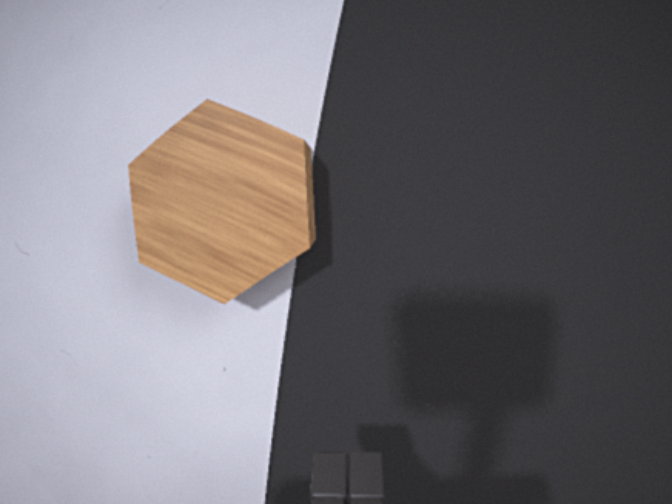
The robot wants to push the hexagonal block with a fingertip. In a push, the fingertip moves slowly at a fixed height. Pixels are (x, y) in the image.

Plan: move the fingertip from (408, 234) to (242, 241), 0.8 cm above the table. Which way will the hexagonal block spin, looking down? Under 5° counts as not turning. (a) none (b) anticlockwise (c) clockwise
c
